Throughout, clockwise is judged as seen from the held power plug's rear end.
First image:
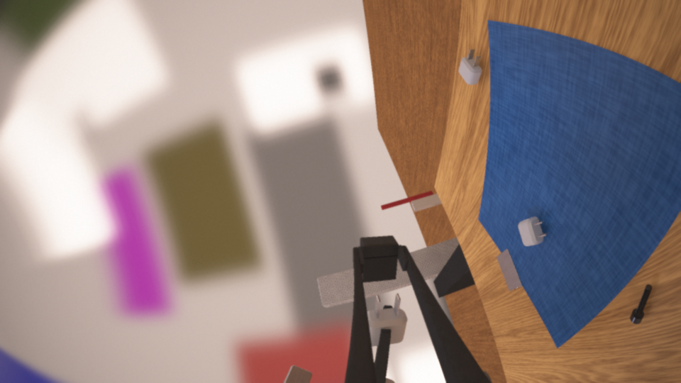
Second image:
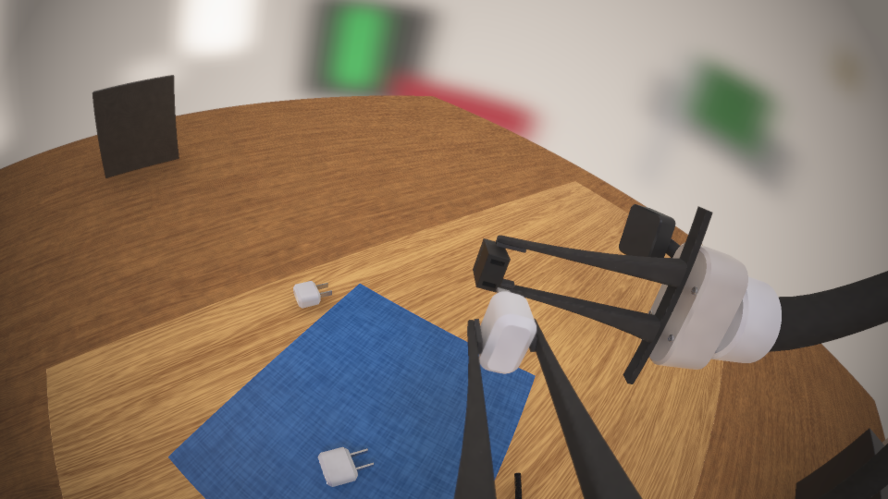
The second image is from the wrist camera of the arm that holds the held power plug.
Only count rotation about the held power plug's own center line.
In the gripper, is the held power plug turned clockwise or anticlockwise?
clockwise
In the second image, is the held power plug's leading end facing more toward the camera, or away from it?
away
